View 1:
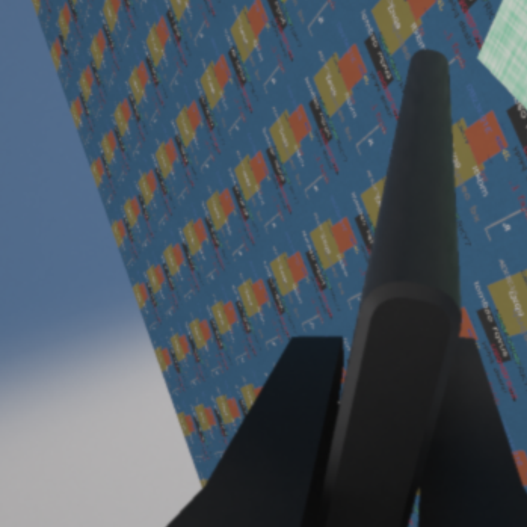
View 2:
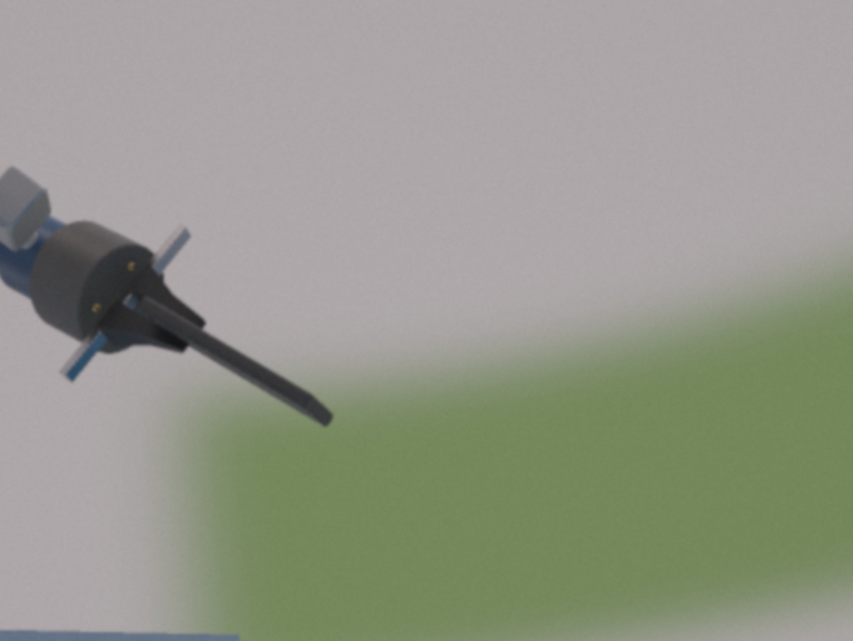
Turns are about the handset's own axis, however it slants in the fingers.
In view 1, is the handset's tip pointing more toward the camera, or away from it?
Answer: away

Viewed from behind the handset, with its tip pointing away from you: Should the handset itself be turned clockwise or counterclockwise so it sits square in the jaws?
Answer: counterclockwise

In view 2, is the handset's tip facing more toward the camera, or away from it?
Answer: toward
